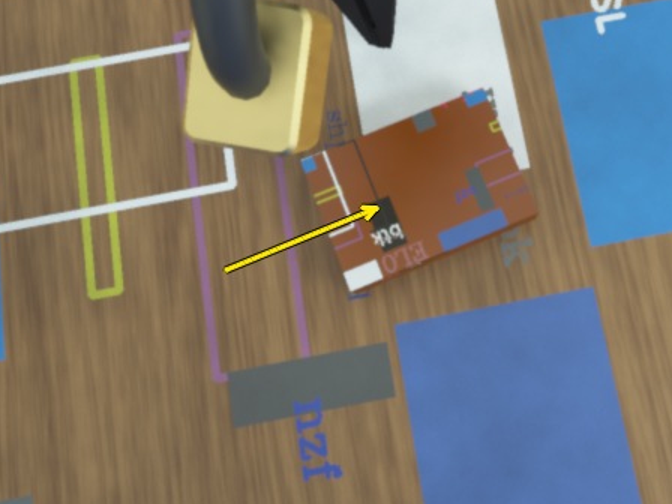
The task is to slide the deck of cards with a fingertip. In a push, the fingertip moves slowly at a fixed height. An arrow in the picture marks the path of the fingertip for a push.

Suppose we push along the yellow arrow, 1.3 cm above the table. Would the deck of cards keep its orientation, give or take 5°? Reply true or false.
true
